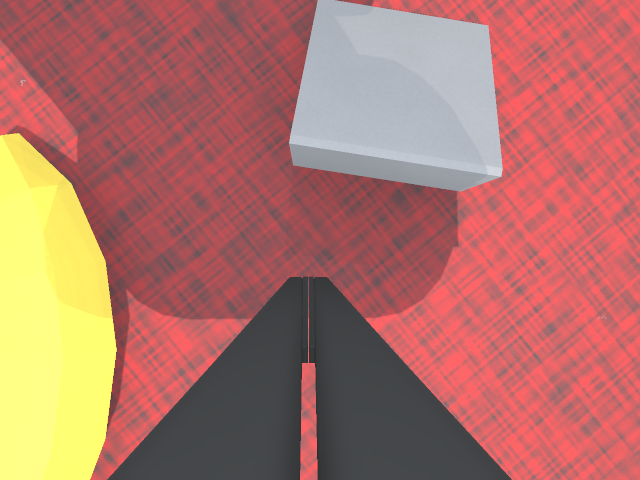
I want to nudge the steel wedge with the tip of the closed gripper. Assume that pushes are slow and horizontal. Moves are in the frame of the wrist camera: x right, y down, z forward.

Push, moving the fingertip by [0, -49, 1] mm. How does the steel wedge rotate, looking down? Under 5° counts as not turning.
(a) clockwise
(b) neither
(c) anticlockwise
a

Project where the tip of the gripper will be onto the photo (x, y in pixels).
[309, 92]

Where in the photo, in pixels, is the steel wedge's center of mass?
[392, 109]

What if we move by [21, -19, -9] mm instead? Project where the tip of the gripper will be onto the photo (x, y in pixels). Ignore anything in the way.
[395, 204]
